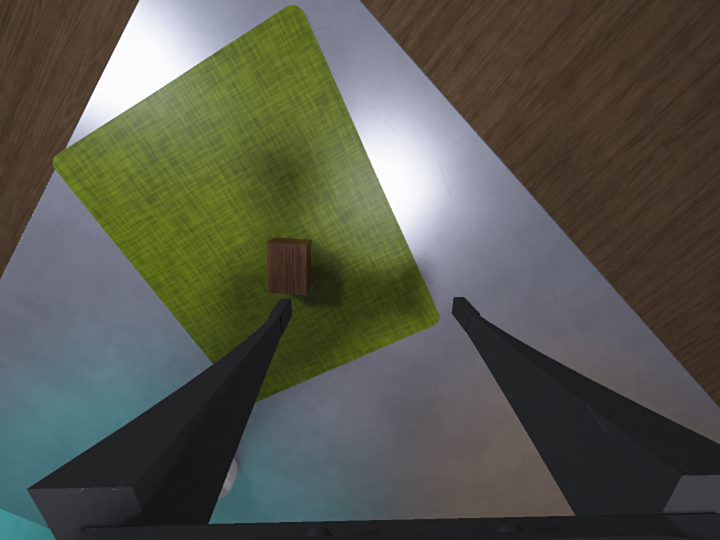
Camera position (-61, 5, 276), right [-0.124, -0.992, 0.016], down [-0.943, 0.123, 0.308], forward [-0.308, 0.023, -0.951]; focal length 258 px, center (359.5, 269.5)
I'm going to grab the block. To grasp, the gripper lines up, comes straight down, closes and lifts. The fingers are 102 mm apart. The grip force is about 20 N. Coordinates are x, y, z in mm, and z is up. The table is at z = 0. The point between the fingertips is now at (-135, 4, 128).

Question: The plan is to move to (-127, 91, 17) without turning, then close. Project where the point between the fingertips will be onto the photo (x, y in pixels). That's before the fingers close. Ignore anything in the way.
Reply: (282, 263)

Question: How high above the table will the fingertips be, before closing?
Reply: 17 mm

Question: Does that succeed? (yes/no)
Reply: yes

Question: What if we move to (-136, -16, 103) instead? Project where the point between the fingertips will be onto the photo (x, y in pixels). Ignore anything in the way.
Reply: (397, 289)

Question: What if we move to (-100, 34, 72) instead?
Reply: (325, 241)

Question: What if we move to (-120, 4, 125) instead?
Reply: (369, 283)

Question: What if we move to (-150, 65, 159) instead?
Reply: (267, 371)

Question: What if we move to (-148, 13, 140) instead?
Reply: (361, 336)

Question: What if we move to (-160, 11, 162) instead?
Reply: (367, 378)

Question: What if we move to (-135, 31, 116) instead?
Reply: (331, 304)

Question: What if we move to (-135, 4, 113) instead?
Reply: (371, 296)
